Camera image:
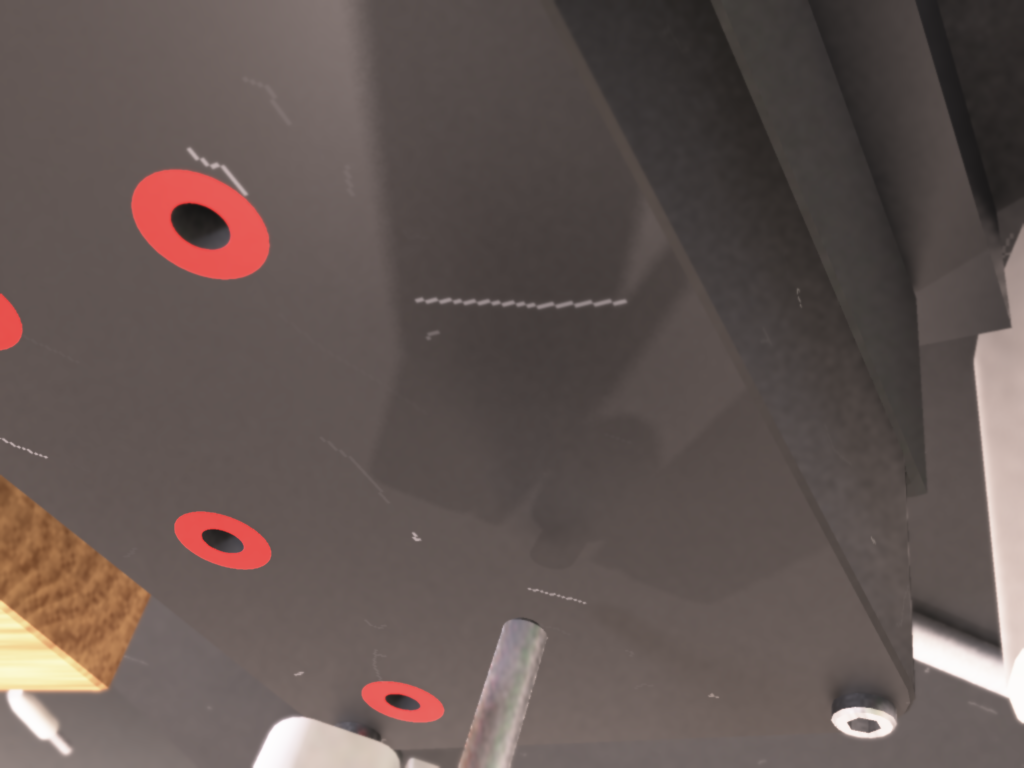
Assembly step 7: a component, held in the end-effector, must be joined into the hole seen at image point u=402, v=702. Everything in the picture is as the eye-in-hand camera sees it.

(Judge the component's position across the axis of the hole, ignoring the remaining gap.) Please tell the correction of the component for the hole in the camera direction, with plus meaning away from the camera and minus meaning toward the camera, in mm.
+36.0 mm

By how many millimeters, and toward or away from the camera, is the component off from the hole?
36.0 mm toward the camera.

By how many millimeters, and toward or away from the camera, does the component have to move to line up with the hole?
36.0 mm away from the camera.

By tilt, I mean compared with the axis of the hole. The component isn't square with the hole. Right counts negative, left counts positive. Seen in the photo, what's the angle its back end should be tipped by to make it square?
-5°

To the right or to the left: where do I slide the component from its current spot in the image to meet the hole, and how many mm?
To the left, 10.3 mm

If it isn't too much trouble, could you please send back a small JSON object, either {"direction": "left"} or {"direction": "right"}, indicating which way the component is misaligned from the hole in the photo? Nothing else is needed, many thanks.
{"direction": "right"}

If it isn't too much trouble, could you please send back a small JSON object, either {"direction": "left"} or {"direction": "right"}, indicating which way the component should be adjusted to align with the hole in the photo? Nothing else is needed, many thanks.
{"direction": "left"}
